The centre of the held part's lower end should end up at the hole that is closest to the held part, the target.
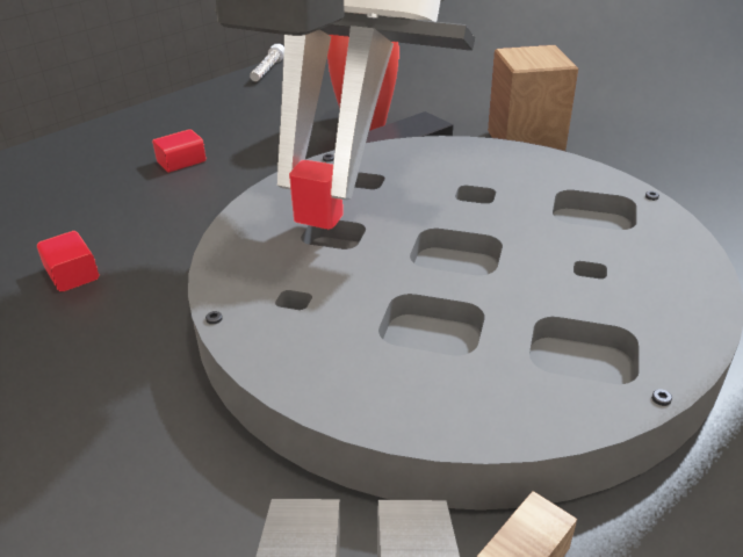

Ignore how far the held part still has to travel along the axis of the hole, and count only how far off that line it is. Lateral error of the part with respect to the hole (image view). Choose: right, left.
Left
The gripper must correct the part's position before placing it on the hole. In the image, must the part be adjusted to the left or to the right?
To the right
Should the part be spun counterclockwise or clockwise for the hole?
Counterclockwise
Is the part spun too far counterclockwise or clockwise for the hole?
Clockwise
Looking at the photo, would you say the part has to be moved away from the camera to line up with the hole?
No
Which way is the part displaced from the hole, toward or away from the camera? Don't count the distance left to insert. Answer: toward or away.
away
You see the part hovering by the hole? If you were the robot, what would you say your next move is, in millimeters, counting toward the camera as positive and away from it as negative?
+2.2 mm
